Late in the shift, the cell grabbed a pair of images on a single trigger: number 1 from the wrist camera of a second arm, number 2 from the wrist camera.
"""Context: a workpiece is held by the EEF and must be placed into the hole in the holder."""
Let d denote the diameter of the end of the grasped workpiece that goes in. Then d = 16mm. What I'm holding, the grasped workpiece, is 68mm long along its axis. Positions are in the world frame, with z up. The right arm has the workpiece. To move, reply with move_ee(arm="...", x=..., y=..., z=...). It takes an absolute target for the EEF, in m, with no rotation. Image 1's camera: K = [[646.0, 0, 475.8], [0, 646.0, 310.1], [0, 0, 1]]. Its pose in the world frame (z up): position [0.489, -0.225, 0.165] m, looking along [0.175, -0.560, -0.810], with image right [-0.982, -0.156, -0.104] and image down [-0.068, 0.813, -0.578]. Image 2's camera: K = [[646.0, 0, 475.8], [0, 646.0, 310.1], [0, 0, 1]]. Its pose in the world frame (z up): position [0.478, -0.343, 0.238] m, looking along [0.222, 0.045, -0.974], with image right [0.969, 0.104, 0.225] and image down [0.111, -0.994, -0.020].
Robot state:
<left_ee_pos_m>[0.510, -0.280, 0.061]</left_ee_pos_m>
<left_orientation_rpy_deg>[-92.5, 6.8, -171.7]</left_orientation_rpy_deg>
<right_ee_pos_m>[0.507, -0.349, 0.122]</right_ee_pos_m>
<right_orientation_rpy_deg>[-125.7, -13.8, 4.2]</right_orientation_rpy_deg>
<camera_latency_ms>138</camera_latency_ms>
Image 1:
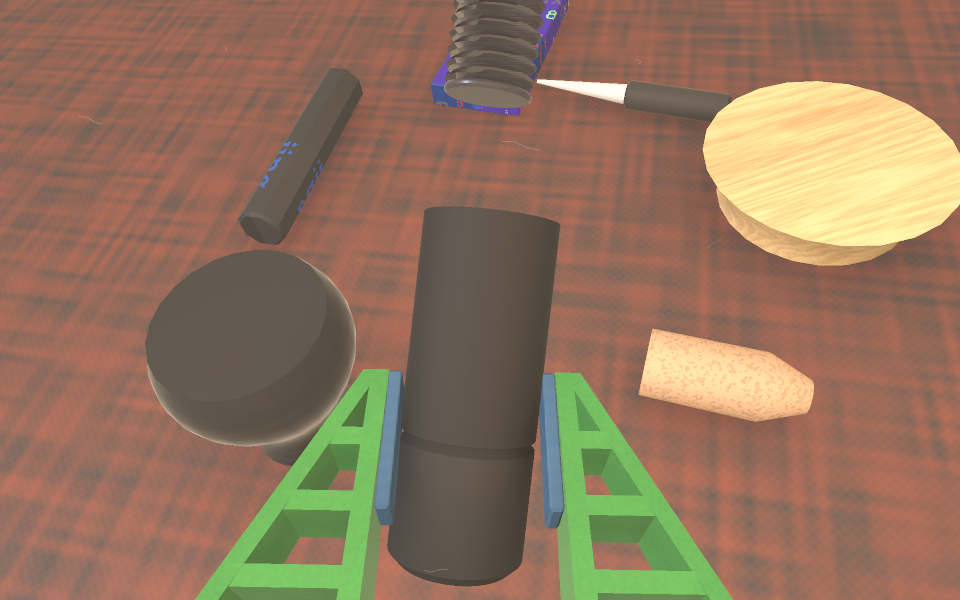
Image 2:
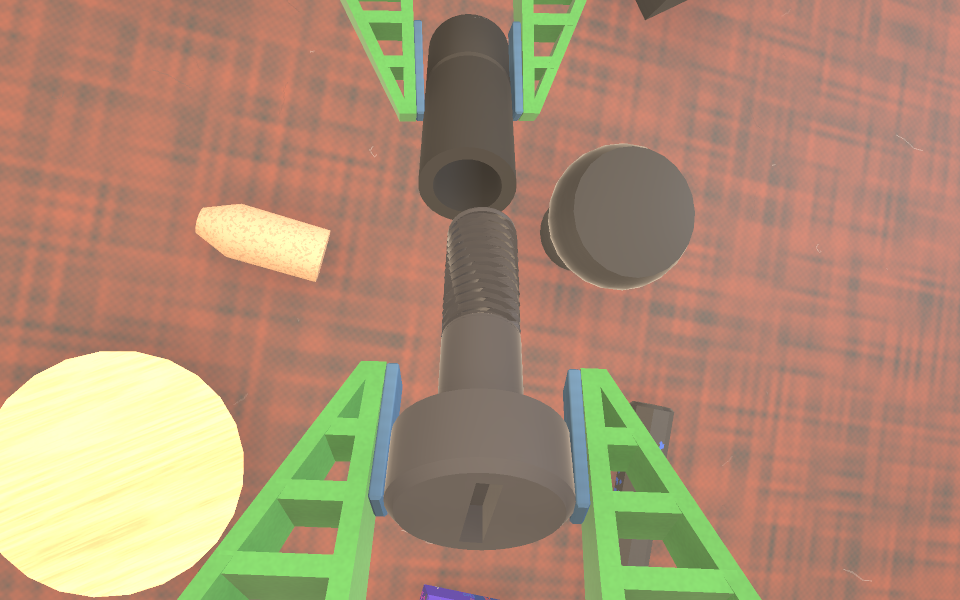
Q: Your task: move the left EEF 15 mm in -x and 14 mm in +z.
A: move_ee(arm="left", x=0.495, y=-0.280, z=0.075)
